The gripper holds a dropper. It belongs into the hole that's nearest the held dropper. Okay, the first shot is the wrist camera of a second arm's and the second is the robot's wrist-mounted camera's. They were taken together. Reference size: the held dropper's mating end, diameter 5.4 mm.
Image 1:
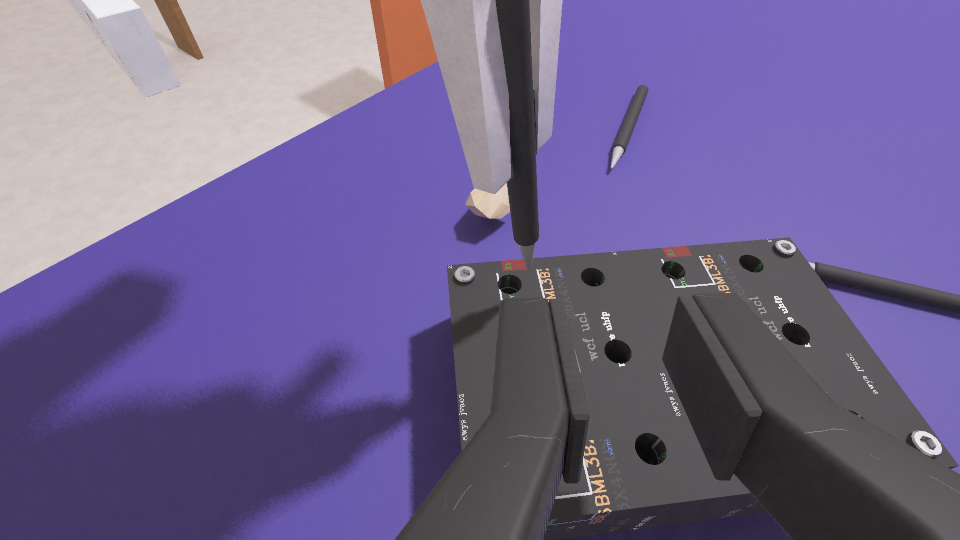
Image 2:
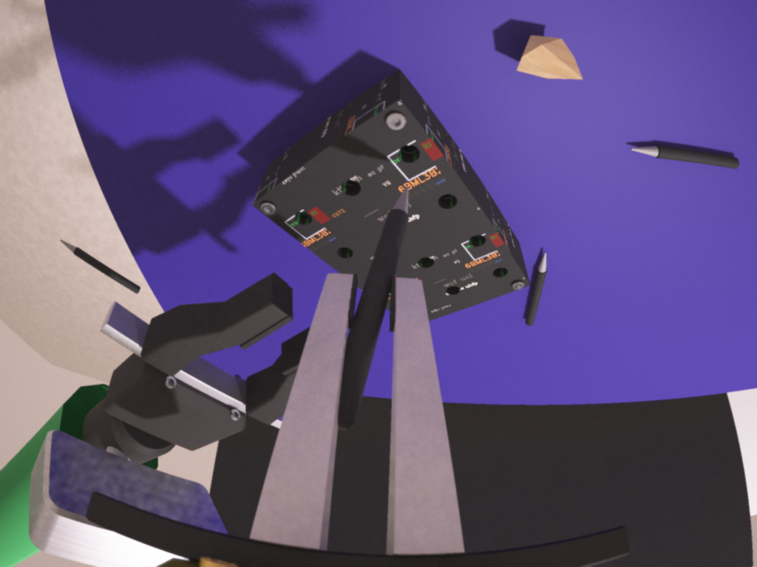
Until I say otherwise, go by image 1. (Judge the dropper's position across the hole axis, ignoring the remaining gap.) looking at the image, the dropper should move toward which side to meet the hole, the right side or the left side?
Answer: the left side
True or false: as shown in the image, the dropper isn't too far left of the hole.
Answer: True
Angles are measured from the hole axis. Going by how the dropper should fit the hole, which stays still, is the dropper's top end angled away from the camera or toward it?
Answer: The top end is angled 8 degrees toward the camera.
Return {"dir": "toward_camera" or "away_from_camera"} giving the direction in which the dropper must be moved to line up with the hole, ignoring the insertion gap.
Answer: {"dir": "away_from_camera"}
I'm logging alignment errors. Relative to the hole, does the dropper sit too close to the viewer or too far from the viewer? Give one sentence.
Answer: It sits too close to the viewer.
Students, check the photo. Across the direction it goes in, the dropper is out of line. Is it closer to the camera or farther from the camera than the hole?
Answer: Closer
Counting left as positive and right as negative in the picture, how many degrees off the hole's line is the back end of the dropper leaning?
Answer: 7°
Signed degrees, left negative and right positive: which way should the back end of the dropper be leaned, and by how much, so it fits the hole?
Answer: +7°
